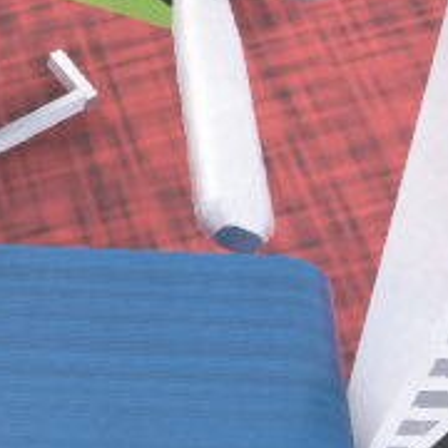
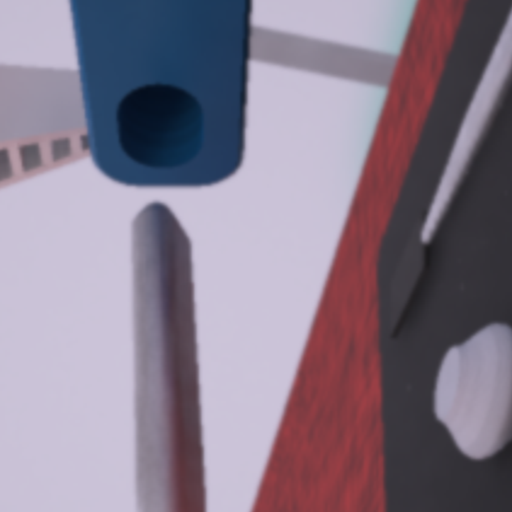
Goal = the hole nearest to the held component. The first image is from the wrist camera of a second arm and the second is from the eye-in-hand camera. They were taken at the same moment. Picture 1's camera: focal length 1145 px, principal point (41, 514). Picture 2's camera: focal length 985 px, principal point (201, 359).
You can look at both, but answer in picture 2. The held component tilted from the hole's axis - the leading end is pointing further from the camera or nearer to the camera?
Further
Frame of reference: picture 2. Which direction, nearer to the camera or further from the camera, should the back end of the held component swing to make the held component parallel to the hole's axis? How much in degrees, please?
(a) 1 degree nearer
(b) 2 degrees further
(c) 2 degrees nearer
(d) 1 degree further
b
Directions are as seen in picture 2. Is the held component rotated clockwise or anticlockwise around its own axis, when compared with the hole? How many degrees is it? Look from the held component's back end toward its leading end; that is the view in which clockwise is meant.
Anticlockwise, 24 degrees
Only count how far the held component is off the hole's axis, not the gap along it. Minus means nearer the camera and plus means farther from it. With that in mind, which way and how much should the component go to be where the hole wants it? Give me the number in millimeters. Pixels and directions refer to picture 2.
-5.0 mm
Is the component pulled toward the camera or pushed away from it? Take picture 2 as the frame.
pushed
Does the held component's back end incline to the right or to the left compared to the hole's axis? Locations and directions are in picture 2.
Right
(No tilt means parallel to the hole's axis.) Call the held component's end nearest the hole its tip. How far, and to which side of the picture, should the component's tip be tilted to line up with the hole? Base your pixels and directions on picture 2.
3° to the right
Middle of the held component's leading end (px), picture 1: (238, 240)
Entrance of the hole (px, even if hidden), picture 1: (209, 313)
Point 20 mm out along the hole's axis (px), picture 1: (202, 214)
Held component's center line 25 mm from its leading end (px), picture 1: (222, 136)
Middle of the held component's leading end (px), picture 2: (160, 216)
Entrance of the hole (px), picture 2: (160, 128)
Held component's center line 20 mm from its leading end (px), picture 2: (164, 315)
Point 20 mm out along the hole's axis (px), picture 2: (157, 220)
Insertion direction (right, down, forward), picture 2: [0.00, -0.85, 0.52]
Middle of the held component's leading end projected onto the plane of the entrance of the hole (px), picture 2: (162, 149)
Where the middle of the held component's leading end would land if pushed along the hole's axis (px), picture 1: (244, 315)
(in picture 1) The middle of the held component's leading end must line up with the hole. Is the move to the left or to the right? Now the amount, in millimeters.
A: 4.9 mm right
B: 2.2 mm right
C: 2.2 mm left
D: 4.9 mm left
D
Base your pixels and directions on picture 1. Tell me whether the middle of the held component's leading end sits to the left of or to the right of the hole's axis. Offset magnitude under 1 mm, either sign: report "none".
Right
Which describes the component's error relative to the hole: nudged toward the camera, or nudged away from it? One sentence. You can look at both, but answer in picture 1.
It's nudged away from the camera.
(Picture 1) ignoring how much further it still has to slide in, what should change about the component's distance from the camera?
make it closer
